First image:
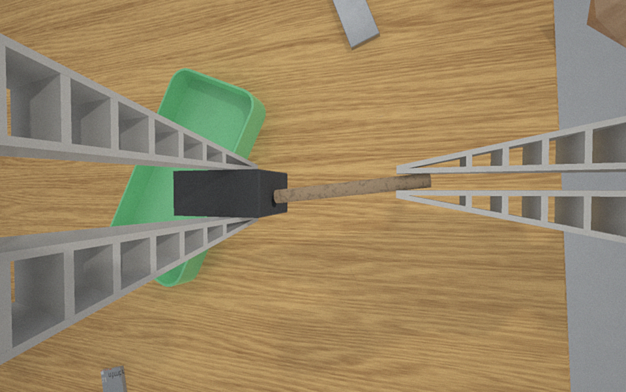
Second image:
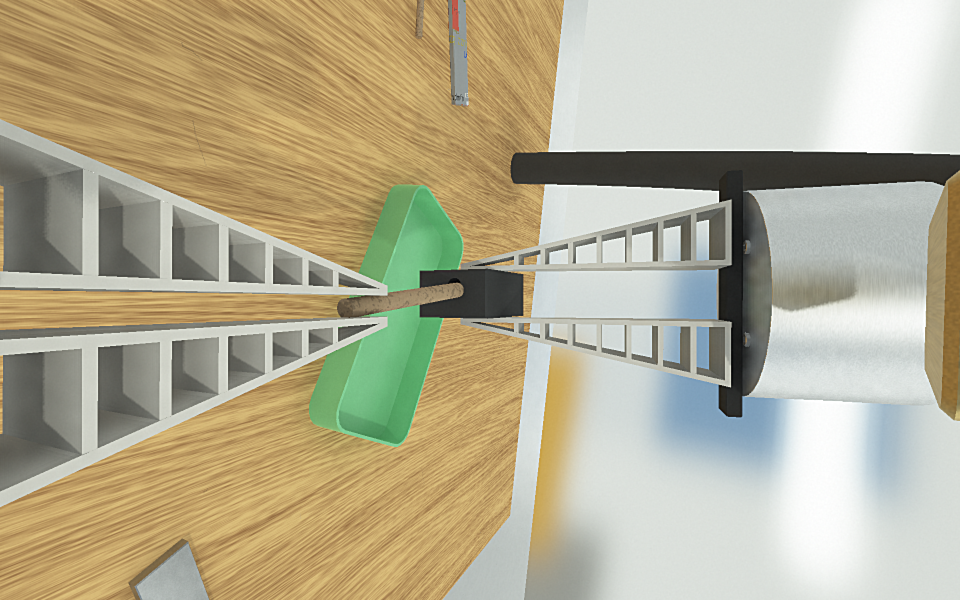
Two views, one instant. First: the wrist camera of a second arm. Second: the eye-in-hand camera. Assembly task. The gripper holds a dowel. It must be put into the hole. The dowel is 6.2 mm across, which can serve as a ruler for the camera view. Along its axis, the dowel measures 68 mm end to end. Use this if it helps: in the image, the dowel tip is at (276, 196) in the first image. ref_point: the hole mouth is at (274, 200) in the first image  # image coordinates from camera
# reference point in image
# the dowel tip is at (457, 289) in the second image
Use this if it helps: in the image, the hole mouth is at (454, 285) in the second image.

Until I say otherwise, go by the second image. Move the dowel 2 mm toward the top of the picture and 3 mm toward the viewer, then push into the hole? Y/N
No. That move goes the wrong way. Tilt the dowel's back end 6 degrees toward the top of the picture, pivoting on its tip. Shift the dowel 2 mm toward the top of the picture and 3 mm away from the viewer. Then guide it straight in.

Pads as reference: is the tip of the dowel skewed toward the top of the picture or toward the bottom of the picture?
Up

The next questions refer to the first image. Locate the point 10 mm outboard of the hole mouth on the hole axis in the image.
(293, 201)

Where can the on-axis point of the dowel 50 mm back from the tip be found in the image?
(386, 184)

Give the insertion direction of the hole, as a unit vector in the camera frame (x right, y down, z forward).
[-0.96, 0.00, 0.28]

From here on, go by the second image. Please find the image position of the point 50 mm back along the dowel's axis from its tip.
(382, 302)

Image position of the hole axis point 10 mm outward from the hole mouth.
(442, 284)

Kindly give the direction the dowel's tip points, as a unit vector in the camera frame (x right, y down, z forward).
[0.45, -0.10, 0.88]

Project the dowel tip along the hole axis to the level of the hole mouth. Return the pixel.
(459, 290)

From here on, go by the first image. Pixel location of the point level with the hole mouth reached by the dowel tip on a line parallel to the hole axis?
(271, 196)
